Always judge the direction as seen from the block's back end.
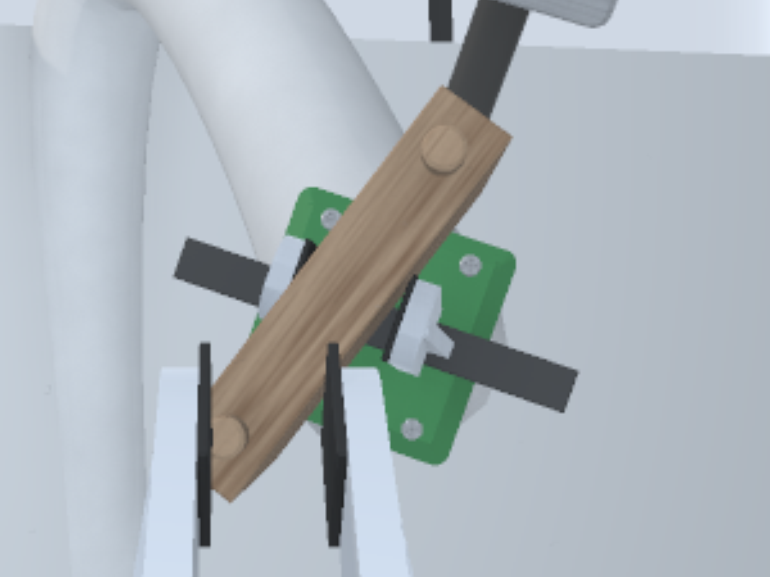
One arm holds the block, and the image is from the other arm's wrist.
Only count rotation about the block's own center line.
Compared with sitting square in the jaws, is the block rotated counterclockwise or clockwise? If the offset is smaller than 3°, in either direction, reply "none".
counterclockwise
